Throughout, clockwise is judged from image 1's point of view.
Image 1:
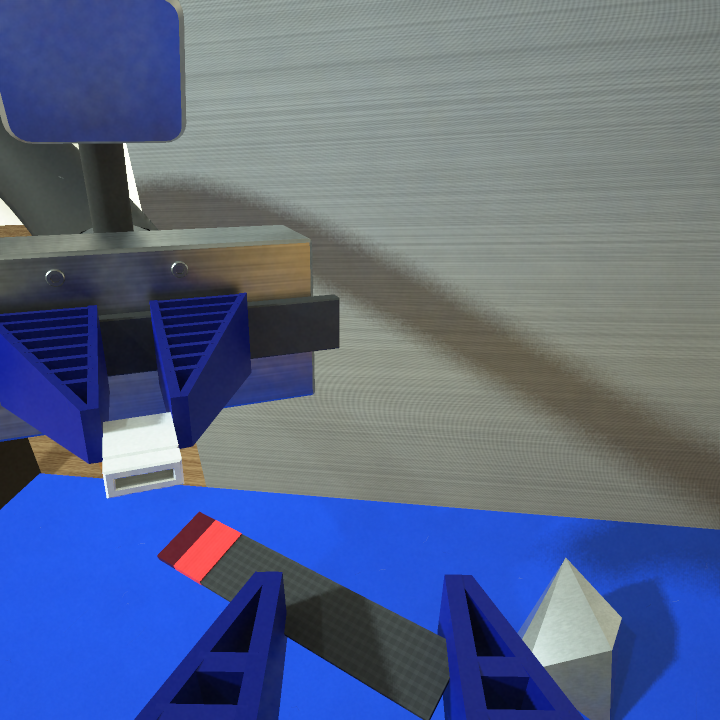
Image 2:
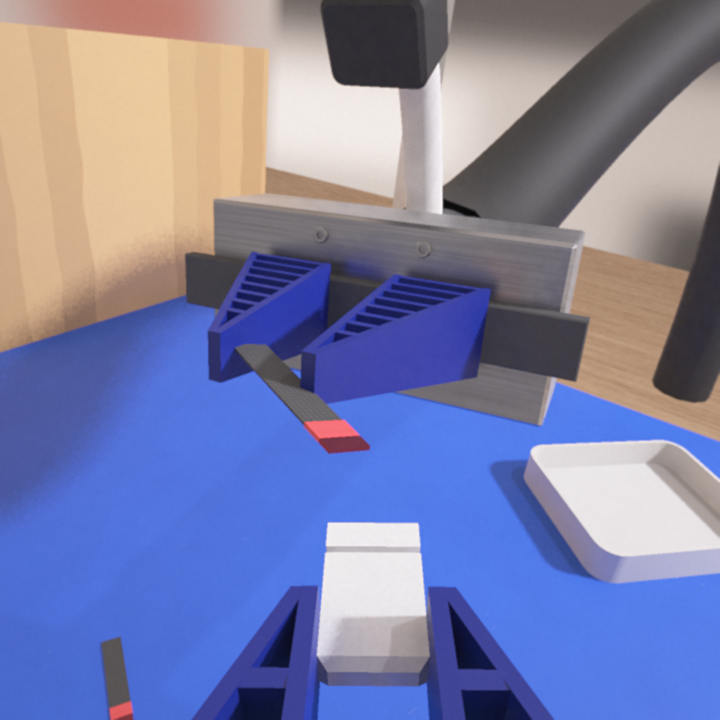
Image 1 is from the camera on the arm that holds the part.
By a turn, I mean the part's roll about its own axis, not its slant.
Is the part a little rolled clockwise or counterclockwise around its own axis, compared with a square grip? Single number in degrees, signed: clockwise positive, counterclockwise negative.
-19
